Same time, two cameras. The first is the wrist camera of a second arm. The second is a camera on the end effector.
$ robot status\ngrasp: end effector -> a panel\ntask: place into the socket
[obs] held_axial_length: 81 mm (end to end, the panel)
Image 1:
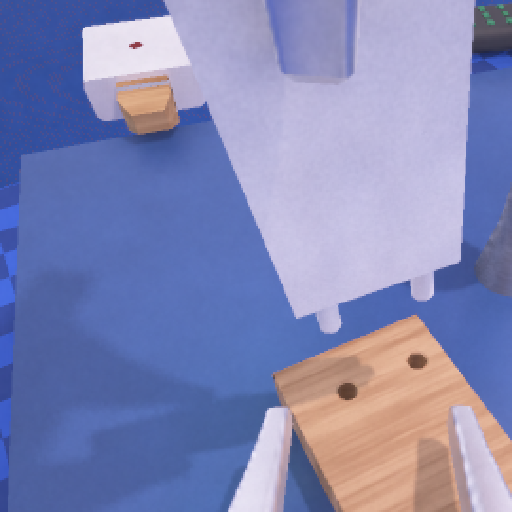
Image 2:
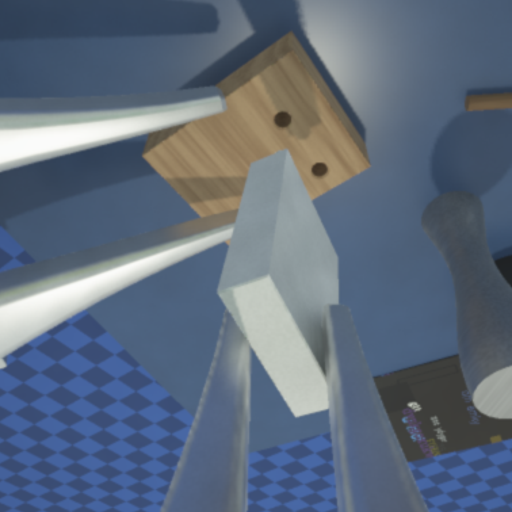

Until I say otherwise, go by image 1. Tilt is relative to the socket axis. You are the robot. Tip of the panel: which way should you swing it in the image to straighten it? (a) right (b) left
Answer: b
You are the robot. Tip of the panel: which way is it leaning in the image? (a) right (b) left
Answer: a
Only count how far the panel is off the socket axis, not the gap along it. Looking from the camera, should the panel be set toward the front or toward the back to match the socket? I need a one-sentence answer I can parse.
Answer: It should be set toward the back.
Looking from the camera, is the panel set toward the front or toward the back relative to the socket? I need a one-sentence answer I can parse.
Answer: It is set toward the front.
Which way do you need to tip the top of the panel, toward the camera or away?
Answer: away
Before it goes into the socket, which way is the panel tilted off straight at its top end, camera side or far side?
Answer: Camera side
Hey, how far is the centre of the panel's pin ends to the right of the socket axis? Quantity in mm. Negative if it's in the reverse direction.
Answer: -3
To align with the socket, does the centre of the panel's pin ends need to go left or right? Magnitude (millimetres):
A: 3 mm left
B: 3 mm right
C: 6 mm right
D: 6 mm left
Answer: B
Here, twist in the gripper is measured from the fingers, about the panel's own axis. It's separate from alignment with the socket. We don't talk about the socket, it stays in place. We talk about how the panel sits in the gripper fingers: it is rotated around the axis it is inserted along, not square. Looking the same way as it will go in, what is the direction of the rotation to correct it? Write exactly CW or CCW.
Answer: CW
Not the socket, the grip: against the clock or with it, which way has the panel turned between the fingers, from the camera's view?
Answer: against
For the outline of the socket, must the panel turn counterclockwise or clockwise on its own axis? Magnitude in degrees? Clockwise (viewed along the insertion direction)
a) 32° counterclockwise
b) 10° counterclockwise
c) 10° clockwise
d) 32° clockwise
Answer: b
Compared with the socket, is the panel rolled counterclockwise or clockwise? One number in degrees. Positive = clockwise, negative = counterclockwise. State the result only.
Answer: 10
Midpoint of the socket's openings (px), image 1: [382, 374]
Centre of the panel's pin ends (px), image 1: [377, 309]
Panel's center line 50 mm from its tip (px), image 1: [347, 139]
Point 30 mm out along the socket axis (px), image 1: [386, 314]
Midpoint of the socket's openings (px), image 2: [301, 146]
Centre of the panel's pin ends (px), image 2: [298, 191]
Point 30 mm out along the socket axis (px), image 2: [305, 189]
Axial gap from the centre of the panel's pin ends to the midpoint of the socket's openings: 35 mm
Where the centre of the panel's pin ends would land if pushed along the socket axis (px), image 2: [295, 140]
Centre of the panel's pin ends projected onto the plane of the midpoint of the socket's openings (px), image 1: [374, 380]
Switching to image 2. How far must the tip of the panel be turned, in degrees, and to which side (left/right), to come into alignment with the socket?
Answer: 4 degrees, left
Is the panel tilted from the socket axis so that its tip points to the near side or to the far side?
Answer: Far side
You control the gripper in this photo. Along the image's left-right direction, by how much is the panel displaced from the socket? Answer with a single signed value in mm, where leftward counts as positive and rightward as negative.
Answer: +2 mm
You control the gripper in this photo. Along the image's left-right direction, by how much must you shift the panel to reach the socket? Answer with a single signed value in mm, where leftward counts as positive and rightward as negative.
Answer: -2 mm
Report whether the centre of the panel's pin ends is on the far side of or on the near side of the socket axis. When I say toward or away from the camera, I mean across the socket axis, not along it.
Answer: Near side
